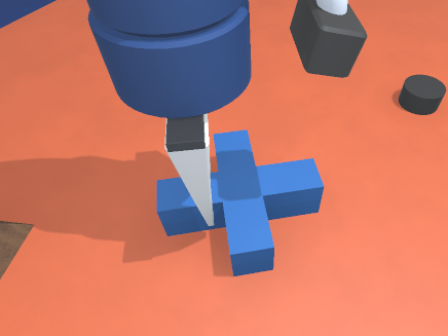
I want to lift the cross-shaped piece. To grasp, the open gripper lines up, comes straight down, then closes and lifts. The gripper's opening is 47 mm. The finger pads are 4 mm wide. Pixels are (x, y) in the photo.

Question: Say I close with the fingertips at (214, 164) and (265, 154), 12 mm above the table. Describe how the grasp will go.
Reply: It's held firmly, and lifts cleanly.
